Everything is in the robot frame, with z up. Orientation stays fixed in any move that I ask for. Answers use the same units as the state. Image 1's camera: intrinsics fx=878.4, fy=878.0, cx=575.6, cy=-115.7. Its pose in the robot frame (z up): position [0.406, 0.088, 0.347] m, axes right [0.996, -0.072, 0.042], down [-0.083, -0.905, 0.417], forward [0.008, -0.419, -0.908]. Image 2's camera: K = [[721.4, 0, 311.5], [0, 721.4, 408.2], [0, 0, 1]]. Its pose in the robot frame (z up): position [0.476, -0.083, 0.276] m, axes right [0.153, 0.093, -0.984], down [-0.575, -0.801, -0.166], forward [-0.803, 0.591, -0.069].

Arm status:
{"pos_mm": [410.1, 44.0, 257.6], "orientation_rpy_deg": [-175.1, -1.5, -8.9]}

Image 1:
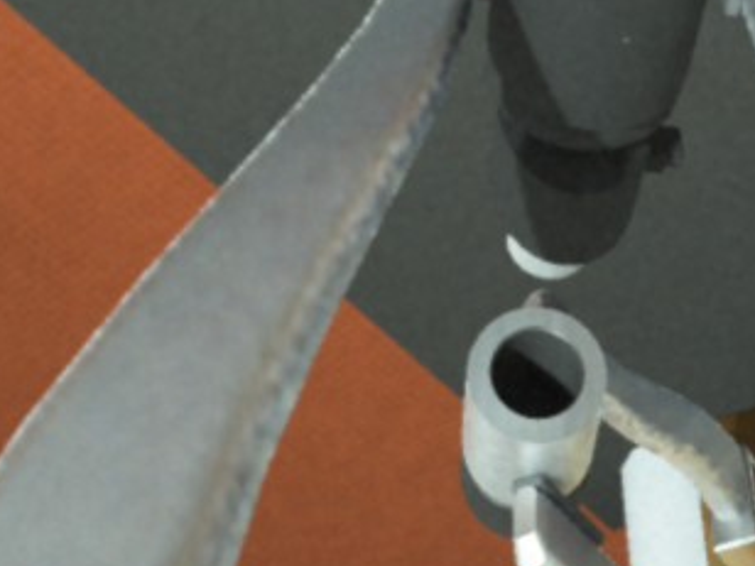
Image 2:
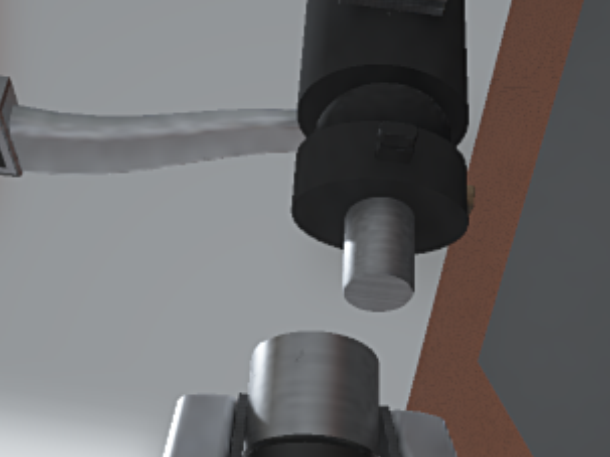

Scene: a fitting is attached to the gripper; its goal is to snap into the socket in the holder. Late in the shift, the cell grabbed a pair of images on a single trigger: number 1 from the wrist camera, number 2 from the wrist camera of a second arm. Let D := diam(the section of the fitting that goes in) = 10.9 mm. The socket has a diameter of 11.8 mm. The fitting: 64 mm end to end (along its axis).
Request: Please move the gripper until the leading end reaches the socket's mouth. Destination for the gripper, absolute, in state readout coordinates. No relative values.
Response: [407.4, 30.4, 265.5]
